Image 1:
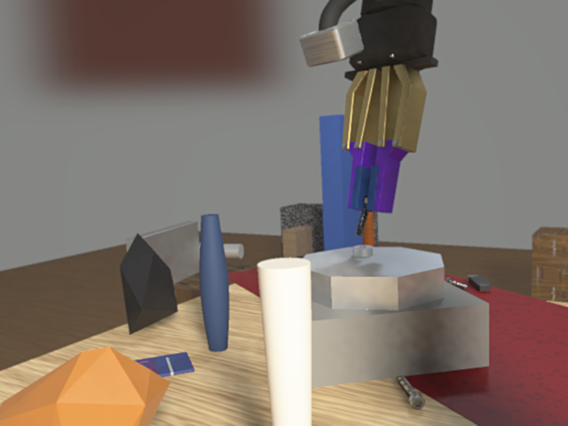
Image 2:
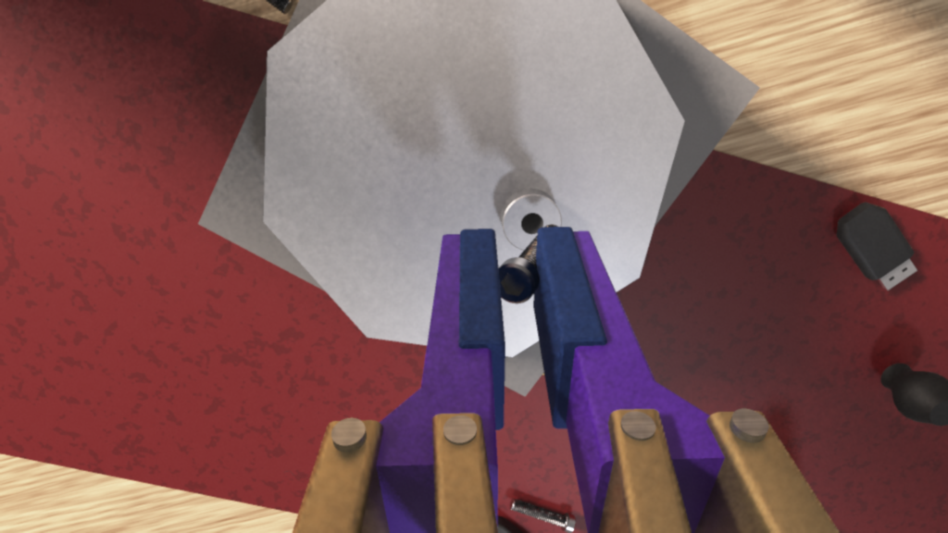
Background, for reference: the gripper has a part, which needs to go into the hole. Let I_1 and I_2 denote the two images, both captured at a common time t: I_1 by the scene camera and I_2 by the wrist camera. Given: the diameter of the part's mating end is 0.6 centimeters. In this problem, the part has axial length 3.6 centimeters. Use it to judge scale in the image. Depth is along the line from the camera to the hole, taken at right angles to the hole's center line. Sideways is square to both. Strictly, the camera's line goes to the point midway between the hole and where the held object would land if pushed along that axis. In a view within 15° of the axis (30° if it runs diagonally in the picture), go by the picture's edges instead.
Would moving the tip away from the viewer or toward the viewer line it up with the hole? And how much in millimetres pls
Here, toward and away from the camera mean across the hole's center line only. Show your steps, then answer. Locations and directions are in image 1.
Image 1: tip at (358, 235), hole at (362, 246)
Image 2: tip at (552, 234), hole at (532, 223)
Let g be the gap along the axis, d the offset away from image 1's camera, and s the offset to the right in image 1
s ≈ -3.2 mm
In image 1 it looks 10.3 mm out along the axis: 0.98 g + 0.18 d = 10.3
In image 2 it looks 4.6 mm out along the axis: 0.3 g + 0.9 d + 0.31 s = 4.6
Solving: g = 10.0 mm, d = 2.9 mm
Answer: toward, 2.9 mm
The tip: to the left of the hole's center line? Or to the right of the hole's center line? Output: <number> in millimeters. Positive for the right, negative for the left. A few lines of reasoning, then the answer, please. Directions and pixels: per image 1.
Tip at (358, 235), hole at (362, 246)
Gap along the axis ≈ 9.9 mm
Pushed straight in, it lands at (358, 246)
Its miss has a component of 3.7 px to the left
Scale that way ≈ 1.17 px/mm
Offset = 3.7 / 1.17 = 3.2 mm
Answer: -3.2
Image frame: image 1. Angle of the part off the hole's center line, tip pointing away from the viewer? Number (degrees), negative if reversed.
14
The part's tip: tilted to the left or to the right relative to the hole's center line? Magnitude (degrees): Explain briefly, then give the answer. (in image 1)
Tip at (358, 235)
20 mm back along its center line: (364, 214)
If it were straight, that would be at (357, 212)
The difference has a component of 6.8 px to the right
At about 1.18 px/mm, that's 6.8 / 1.18 = 5.8 mm
Its tail end leans asin(5.8 / 20) = 17° that way, so its tip points to the left
Answer: left, 17 degrees
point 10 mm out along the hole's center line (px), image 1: (362, 235)
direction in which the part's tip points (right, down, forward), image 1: [-0.21, 0.90, 0.37]
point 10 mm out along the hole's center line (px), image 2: (536, 234)
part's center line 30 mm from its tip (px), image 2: (520, 275)
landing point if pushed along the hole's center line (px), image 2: (547, 223)
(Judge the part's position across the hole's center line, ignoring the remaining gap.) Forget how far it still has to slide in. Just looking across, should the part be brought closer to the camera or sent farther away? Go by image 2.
closer
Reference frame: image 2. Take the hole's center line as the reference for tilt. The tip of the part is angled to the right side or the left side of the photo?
It is angled to the right side.
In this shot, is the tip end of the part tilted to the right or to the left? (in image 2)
It's tilted to the right.
